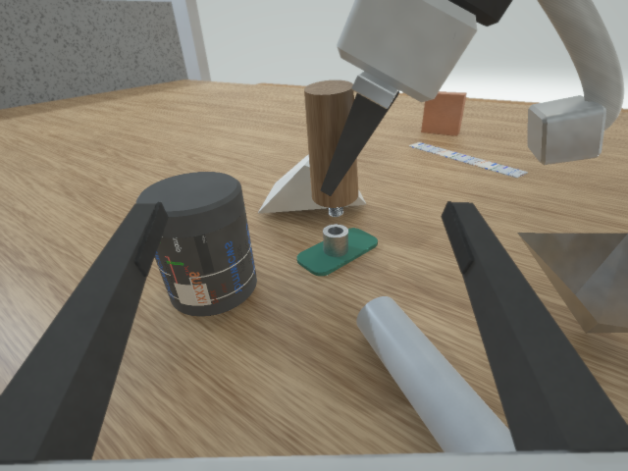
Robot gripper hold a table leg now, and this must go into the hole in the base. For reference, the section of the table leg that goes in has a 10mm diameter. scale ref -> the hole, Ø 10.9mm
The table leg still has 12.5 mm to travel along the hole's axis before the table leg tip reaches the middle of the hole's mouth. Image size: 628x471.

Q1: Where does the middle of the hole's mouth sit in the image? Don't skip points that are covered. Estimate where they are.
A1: (335, 230)
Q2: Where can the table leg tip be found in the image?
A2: (336, 213)
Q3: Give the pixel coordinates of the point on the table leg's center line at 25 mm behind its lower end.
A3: (334, 181)
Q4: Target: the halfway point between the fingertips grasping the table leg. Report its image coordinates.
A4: (334, 179)
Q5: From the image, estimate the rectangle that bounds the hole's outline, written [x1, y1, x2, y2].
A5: [327, 226, 343, 234]
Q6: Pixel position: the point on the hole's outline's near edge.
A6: (335, 234)
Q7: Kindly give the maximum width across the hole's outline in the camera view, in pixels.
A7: 16 px
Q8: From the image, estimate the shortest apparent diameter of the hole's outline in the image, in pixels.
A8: 8 px
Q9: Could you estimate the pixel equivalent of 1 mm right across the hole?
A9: 1.4
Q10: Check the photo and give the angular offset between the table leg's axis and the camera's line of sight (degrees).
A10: 55°
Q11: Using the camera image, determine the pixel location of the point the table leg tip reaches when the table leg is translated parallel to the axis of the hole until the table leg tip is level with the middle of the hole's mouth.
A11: (336, 228)
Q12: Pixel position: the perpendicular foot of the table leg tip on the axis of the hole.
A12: (335, 215)
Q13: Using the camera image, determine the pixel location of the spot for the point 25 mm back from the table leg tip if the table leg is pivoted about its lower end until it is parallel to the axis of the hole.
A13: (335, 179)
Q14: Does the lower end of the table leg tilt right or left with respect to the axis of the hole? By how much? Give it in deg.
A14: Right, 3°
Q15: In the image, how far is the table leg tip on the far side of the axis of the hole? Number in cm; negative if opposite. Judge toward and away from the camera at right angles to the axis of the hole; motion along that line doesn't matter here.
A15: 0.25
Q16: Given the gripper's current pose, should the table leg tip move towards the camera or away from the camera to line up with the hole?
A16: Towards
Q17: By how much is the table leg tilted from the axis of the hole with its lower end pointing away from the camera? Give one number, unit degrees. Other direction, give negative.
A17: 7
